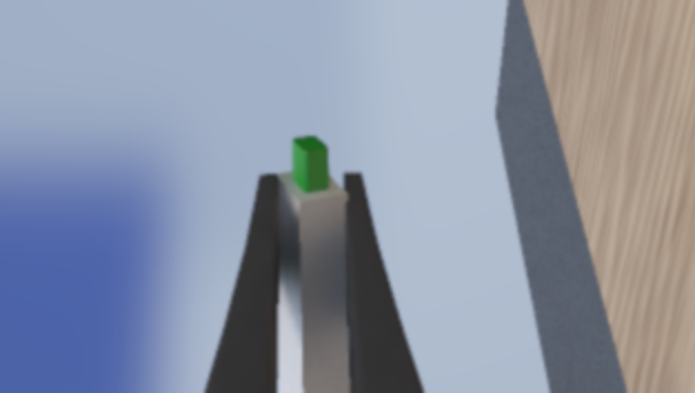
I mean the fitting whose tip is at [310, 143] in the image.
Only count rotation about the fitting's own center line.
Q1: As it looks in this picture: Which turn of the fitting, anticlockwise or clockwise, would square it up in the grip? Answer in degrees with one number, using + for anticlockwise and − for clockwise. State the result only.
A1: -20.6
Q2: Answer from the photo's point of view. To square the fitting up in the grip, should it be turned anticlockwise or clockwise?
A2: clockwise
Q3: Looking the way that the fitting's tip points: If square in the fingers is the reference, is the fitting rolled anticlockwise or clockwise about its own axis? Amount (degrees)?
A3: 20.6° clockwise
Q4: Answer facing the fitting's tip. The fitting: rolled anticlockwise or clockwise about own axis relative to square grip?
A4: anticlockwise
